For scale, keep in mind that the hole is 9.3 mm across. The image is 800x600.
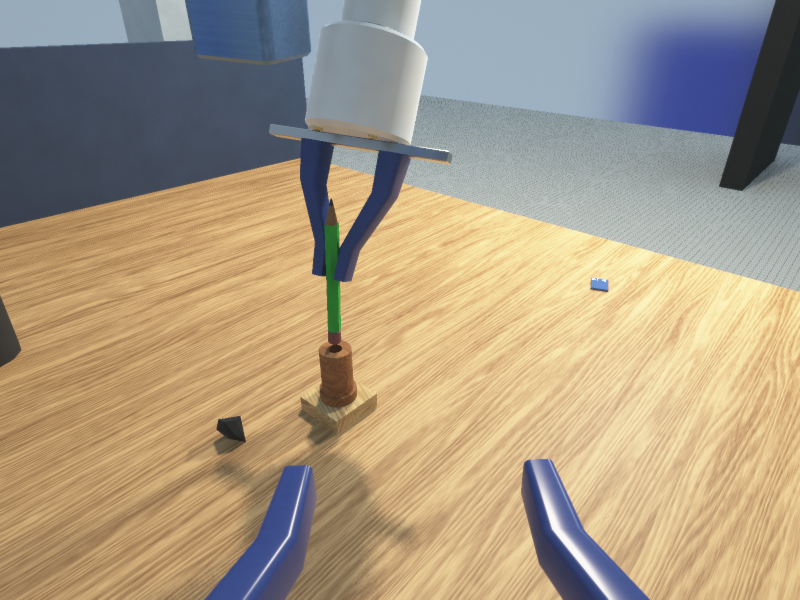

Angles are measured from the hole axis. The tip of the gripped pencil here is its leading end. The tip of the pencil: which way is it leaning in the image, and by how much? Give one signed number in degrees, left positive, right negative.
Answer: 2°
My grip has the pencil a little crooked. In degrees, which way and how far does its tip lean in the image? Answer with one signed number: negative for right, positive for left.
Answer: 2°
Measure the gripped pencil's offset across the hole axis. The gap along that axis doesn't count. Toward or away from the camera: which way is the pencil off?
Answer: Away from the camera
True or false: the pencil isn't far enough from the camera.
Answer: False
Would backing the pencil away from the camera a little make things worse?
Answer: Yes
